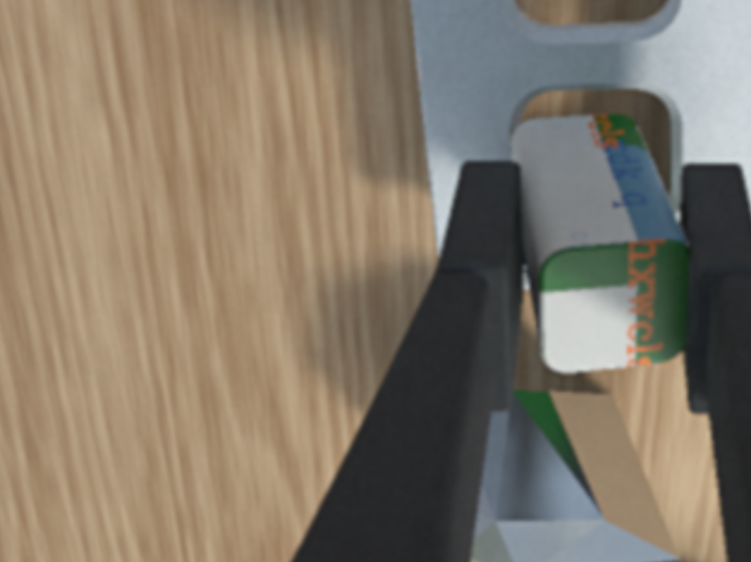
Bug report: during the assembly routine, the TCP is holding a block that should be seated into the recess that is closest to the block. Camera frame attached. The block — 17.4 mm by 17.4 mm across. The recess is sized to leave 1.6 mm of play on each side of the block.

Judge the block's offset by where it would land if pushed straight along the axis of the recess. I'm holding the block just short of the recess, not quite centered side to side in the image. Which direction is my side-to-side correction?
Rightward.
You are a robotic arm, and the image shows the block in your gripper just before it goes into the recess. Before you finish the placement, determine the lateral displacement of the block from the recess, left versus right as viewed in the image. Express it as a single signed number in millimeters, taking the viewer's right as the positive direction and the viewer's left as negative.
-3.0 mm
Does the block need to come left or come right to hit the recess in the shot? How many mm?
Right, 3.0 mm
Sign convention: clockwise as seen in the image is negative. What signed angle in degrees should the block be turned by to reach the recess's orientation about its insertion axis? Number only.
2
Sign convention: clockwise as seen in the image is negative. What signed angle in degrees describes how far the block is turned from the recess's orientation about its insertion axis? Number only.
-2
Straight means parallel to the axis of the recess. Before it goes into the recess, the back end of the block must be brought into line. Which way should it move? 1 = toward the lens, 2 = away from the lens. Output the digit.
1
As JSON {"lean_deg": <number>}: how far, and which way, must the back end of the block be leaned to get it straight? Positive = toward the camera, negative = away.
{"lean_deg": 2}
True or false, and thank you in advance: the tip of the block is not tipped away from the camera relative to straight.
True
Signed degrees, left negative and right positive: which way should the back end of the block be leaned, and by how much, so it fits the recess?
-10°
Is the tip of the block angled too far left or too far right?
Too far left
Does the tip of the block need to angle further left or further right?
Further right
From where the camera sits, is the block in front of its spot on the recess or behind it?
behind
